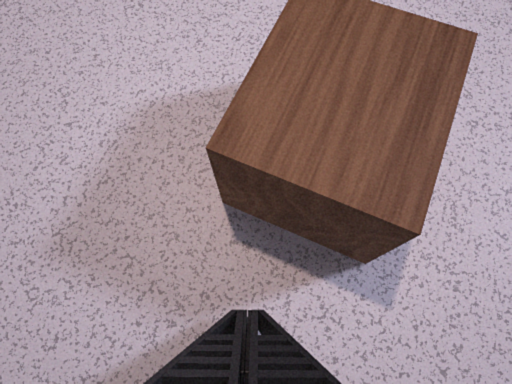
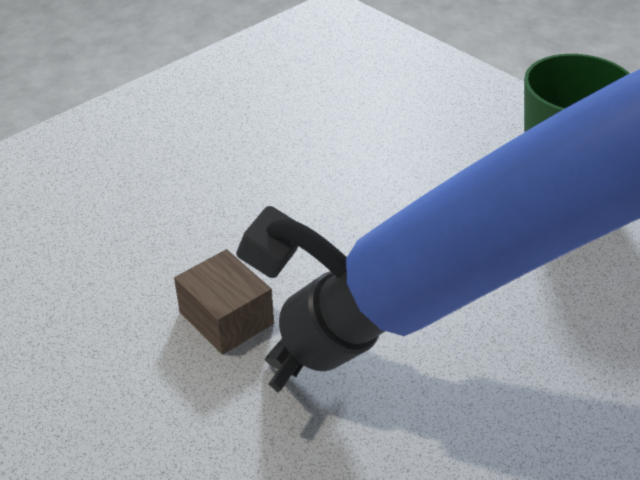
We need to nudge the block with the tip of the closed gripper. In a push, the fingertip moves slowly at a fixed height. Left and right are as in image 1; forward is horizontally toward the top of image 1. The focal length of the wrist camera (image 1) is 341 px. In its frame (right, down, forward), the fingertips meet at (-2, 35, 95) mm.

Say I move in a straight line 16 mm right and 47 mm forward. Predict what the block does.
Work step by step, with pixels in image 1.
The push goes from (247, 319) to (298, 166).
In image 1, it goes mostly up.
The center of mass is at (334, 128). Projected to the push's height, it's at (325, 151).
The push's line passes left of the center of mass.
Pushing up, left of the center of mass, turns it clockwise.
Answer: It slides, and turns clockwise by about 5° (seen from above).

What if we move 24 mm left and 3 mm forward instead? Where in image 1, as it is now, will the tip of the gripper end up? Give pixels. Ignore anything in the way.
(163, 308)

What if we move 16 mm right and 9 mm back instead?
(308, 354)
